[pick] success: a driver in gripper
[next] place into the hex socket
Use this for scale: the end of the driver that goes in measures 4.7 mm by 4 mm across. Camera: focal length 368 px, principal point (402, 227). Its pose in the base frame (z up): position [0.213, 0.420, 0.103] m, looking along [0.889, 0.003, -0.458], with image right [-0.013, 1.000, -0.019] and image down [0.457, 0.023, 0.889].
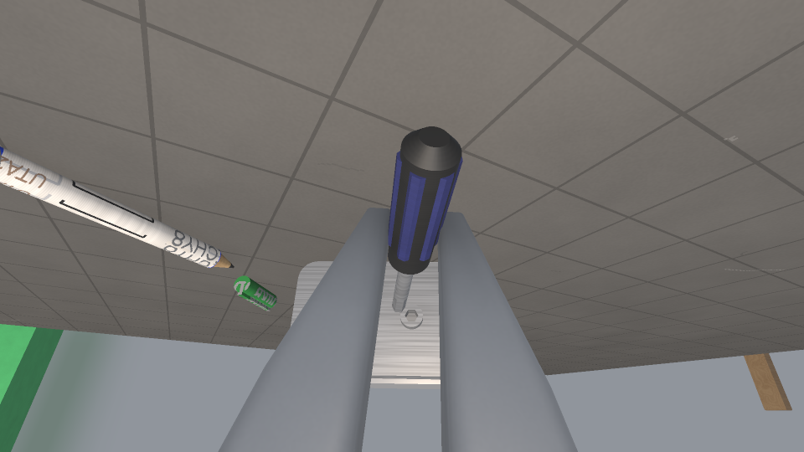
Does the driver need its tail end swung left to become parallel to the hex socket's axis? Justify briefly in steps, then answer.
Tip at (398, 307)
50 mm back along its center line: (416, 219)
If it were straight, that would be at (388, 248)
The difference has a component of 27.6 px right
At about 4.31 px/mm, that's 27.6 / 4.31 = 6.4 mm
Its tail end leans asin(6.4 / 50) = 7° that way, so its tip points left
Final answer: yes
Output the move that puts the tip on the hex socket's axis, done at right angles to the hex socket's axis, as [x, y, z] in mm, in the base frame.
[-0.2, 4.5, 0.8]
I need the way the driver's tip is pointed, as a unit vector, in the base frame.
[0.98, -0.08, 0.16]
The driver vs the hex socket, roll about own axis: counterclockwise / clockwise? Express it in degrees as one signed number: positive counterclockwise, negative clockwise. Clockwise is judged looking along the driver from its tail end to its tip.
-3
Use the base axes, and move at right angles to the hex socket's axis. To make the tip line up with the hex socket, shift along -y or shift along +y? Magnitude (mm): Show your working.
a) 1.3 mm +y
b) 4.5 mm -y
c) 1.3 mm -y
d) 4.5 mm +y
Move right ≈ 4.5 mm, along [-0.04, 1.00, -0.02]
Move down in the image ≈ 0.9 mm, along [0.00, 0.02, 1.00]
y: 4.5 × 1.0 + 0.9 × 0.02 = 4.5 mm
Final answer: d
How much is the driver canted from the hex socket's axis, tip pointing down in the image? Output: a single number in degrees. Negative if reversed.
9
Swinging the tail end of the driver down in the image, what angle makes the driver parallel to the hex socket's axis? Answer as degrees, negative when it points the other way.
9
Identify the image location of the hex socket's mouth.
(411, 315)
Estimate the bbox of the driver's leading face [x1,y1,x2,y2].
[392, 301, 404, 312]
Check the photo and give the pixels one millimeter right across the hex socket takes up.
2.7
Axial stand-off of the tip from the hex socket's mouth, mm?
Hard to tell from nearly end-on: about 2 to 16 mm. A look from the side would settle it.
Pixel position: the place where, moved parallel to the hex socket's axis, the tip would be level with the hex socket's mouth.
(399, 312)
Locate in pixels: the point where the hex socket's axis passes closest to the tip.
(411, 309)
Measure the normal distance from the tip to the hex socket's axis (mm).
4.6
